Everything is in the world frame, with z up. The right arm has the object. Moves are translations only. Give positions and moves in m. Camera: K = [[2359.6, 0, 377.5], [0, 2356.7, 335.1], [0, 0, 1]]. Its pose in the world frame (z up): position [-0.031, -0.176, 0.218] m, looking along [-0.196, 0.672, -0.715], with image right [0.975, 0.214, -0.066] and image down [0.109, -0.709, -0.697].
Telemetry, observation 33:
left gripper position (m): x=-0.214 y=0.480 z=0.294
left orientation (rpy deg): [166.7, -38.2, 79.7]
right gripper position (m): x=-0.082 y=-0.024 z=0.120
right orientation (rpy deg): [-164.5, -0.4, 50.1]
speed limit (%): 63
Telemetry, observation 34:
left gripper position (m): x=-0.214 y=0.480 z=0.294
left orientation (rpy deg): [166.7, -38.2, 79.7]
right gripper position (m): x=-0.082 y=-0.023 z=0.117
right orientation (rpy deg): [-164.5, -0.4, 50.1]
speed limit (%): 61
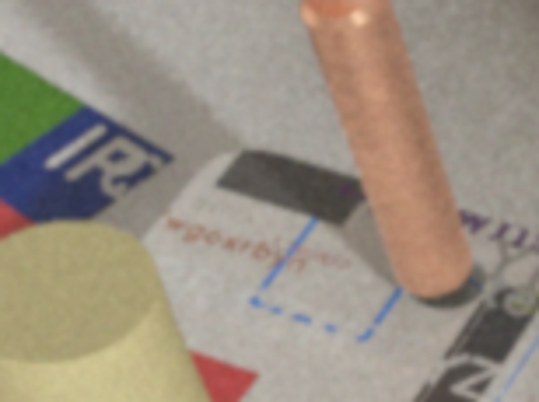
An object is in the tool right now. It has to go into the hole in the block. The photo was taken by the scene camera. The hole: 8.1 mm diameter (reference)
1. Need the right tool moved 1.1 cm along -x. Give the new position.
x=-0.093 y=-0.023 z=0.117
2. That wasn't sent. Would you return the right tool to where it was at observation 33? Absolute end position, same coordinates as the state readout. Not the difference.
x=-0.082 y=-0.024 z=0.120
